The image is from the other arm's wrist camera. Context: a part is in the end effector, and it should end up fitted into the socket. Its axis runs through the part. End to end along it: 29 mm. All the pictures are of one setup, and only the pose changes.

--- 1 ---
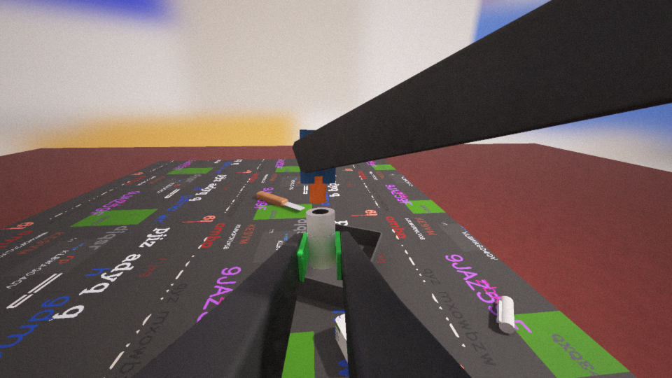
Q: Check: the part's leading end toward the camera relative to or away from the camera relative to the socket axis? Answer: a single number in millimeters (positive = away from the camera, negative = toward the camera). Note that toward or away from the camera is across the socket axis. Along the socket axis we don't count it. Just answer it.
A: -3.3

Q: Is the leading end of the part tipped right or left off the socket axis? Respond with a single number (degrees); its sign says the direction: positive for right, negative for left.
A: -3
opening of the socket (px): (320, 211)
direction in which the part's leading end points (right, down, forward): [-0.02, 0.97, 0.23]

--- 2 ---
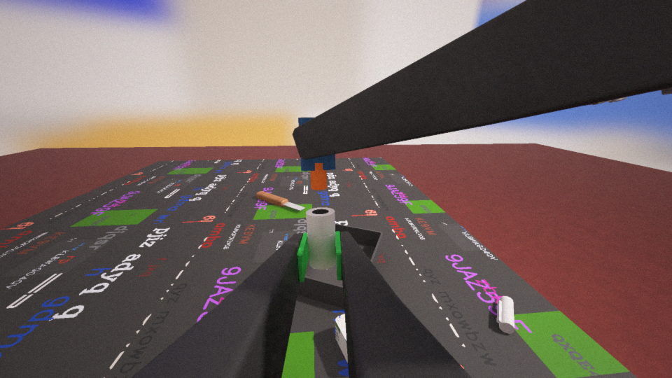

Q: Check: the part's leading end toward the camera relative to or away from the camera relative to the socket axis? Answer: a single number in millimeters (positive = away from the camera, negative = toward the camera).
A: 0.0

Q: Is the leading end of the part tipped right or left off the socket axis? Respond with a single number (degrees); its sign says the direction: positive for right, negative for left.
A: 0
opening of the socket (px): (320, 211)
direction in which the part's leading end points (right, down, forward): [0.02, 0.97, 0.24]

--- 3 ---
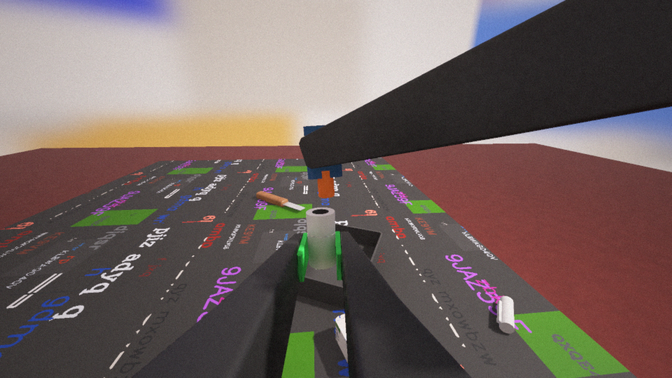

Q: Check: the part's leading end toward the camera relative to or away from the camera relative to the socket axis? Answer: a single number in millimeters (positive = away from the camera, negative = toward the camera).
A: -1.7

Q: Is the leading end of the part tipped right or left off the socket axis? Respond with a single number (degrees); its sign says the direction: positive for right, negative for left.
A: 2
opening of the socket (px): (320, 211)
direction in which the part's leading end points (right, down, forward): [0.07, 0.97, 0.22]

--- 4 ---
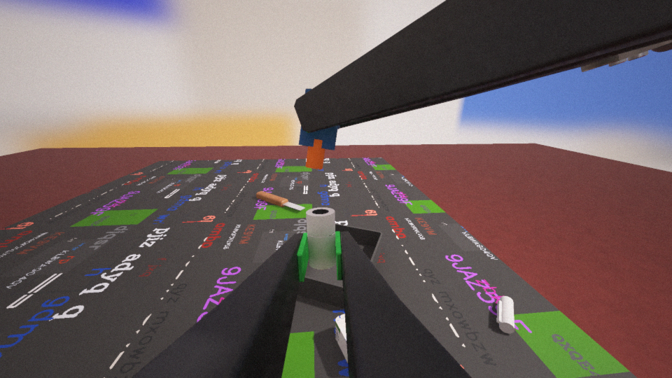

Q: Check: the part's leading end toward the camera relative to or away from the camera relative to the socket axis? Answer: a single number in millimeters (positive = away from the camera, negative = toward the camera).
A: -4.1

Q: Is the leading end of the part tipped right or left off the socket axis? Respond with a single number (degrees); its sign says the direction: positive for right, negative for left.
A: -11
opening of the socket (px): (320, 211)
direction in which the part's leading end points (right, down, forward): [-0.15, 0.98, 0.15]
